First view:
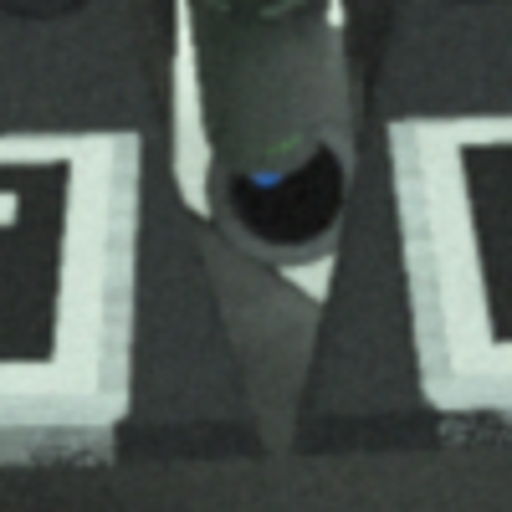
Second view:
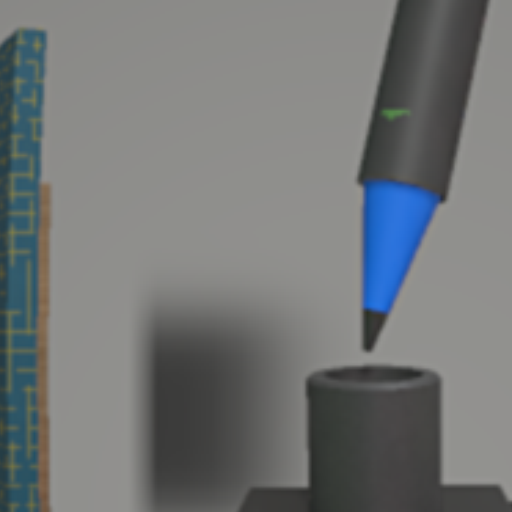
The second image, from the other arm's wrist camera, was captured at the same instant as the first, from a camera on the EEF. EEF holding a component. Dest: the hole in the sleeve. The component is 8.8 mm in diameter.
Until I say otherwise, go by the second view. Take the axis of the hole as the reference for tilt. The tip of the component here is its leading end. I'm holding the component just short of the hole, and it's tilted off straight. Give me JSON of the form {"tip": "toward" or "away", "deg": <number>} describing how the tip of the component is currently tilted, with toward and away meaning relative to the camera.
{"tip": "toward", "deg": 10}

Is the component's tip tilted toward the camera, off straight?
Yes.

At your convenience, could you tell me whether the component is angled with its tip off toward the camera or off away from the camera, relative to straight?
Toward

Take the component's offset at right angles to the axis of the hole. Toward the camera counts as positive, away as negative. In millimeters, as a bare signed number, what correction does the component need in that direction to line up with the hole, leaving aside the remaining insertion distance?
1.6

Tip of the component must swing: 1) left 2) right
2
